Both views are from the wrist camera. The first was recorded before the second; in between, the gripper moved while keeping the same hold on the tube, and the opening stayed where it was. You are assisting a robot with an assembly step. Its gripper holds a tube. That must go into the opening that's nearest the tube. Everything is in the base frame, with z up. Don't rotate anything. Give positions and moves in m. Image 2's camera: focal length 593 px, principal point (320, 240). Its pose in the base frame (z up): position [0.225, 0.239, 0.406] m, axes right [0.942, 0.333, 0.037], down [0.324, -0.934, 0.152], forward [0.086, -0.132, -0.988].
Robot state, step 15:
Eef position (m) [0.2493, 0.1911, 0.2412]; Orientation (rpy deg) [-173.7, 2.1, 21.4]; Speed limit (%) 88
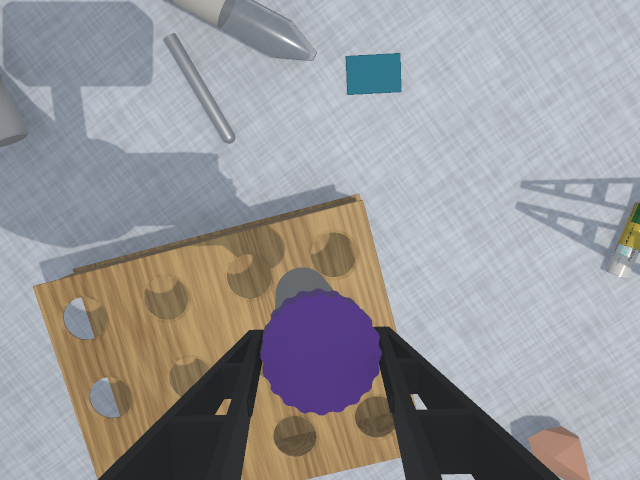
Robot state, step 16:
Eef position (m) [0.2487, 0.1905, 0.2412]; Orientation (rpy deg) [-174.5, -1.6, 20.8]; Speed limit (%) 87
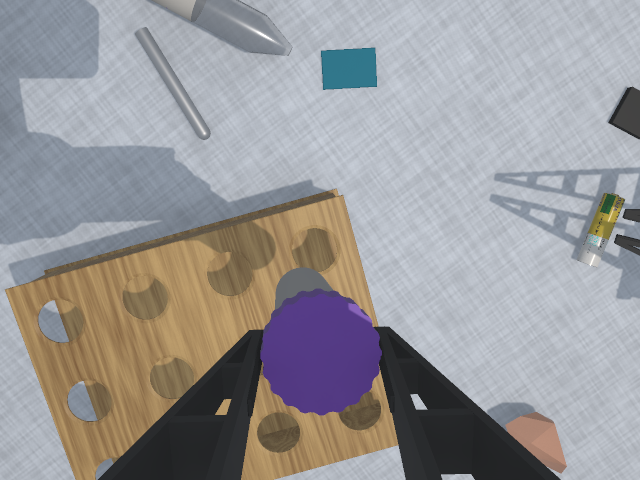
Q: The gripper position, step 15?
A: [0.2493, 0.1911, 0.2412]

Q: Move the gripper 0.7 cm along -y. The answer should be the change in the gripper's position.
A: [0.0000, -0.0070, 0.0000]

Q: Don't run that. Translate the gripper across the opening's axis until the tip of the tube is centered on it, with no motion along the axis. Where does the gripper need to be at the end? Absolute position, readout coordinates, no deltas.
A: [0.2541, 0.1990, 0.2412]
